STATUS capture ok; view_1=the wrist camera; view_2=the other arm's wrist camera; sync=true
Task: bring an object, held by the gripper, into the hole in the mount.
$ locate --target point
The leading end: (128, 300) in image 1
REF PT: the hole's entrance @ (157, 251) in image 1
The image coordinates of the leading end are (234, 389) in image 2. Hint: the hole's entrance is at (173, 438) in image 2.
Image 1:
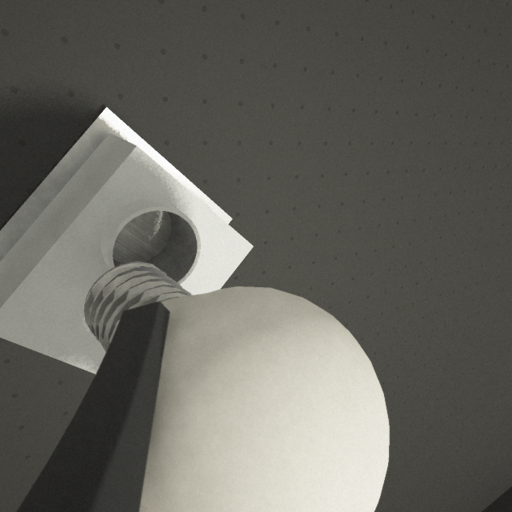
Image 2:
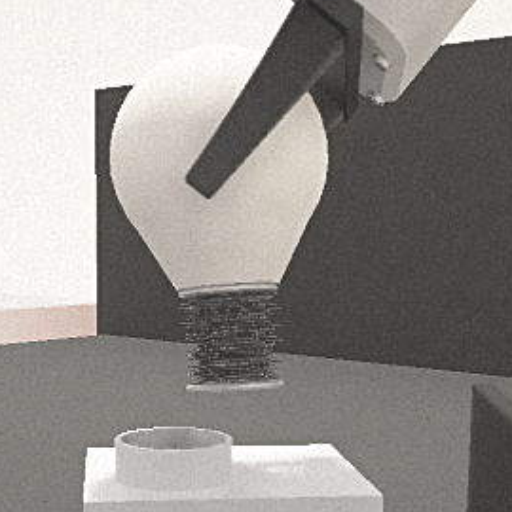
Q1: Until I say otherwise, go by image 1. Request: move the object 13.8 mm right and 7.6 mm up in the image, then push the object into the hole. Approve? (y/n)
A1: No. Tilt the object's tail end 7.6° left and 2.9° up in the image, pivoting on its leading end. Then make that move, and push it straight in.
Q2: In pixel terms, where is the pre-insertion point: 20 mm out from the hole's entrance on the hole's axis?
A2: (179, 274)
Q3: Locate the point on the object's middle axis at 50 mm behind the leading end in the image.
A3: (224, 400)
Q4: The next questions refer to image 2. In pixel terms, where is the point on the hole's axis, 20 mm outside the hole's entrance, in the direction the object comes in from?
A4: (173, 361)
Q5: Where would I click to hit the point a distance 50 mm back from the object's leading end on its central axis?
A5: (221, 192)
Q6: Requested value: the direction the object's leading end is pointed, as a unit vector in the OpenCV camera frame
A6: [0.07, 1.00, 0.02]
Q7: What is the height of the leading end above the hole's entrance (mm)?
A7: 13.2 mm
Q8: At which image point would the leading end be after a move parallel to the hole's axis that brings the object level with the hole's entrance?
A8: (234, 440)
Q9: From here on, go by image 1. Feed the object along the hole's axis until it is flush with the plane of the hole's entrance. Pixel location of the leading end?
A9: (117, 283)
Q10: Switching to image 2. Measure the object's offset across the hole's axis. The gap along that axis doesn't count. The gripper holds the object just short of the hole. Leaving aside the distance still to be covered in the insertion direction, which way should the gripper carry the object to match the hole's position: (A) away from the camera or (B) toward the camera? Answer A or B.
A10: A
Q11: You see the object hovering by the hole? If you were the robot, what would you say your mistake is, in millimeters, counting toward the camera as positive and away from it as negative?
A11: +2.3 mm
